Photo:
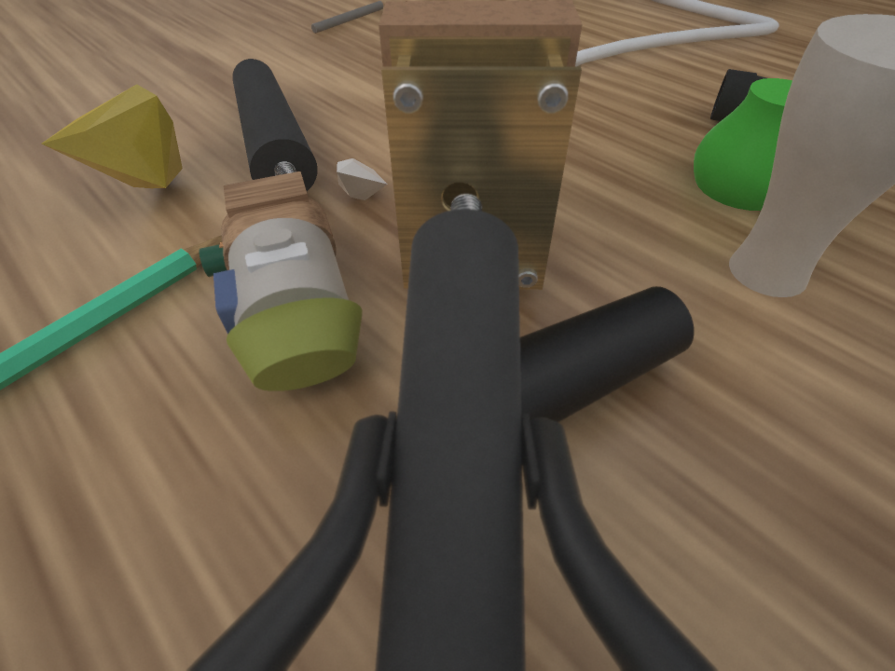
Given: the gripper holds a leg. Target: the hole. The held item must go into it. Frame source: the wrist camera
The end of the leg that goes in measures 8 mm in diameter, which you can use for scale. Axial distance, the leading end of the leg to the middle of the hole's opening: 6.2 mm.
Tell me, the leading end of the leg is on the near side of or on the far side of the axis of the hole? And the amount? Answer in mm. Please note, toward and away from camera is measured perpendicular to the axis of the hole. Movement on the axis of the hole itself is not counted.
2.0 mm to the near side
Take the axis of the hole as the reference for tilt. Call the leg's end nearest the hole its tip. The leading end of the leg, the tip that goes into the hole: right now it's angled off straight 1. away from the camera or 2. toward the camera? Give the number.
2
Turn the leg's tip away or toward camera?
away
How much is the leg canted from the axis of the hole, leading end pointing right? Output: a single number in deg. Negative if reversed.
1.2
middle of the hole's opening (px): (459, 198)
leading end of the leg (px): (466, 206)
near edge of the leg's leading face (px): (466, 193)
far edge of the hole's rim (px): (459, 212)
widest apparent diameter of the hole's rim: 35 px
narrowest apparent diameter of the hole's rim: 29 px
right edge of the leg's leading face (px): (481, 206)
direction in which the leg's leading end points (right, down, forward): [0.04, -0.77, 0.63]
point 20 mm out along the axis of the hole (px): (459, 247)
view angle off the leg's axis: 36.5°
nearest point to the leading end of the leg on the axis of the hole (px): (459, 212)
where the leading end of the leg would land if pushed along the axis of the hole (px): (466, 192)
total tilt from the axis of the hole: 1.9°
